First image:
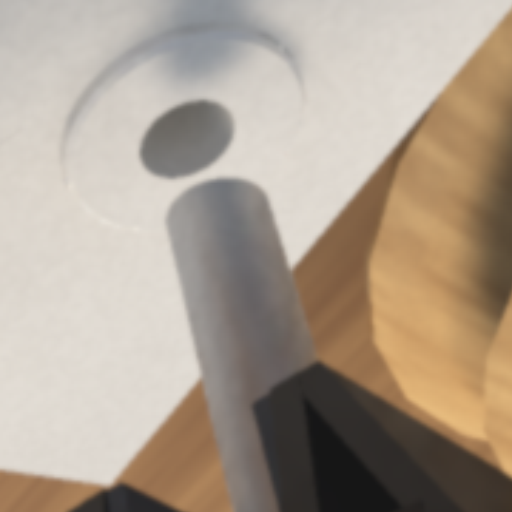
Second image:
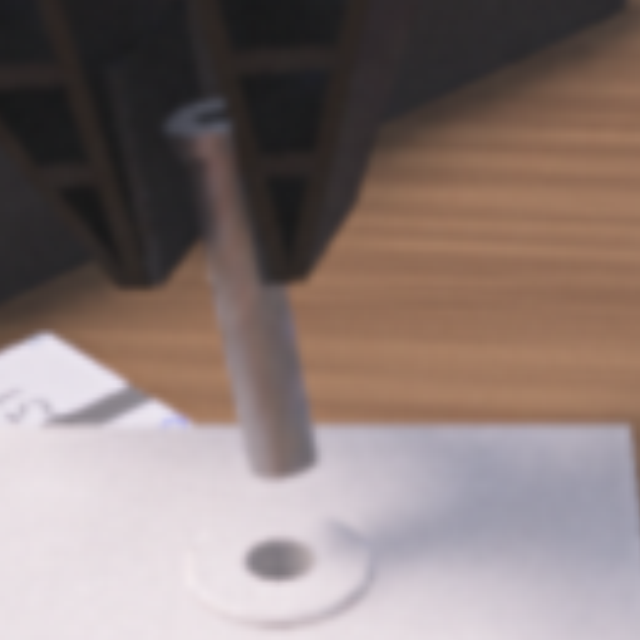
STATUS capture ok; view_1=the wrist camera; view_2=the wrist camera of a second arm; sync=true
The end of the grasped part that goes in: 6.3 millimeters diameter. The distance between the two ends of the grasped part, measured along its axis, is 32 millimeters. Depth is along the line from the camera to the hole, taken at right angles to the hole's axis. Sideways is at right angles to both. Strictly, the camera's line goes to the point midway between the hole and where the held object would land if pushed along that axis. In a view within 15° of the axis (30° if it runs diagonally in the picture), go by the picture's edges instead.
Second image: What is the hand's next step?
Tilt the grasped part's back end 7.6 deg to the right and 8.3 deg nearer to the camera, pivoting on its tip. Move the grasped part 0.7 mm to the left and 2.2 mm nearer to the camera. Then push it straight in.
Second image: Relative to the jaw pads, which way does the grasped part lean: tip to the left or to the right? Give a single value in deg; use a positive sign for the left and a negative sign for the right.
0.0
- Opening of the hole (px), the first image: [187, 140]
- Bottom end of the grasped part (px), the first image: [217, 214]
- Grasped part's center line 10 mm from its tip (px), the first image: [251, 340]
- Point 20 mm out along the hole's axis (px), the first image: [318, 356]
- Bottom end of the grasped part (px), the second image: [283, 463]
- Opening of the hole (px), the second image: [279, 560]
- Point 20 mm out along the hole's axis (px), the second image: [271, 369]
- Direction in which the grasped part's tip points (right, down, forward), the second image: [0.13, 0.84, 0.52]
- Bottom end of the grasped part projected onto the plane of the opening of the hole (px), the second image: [286, 545]
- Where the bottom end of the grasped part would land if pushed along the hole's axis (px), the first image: [165, 126]
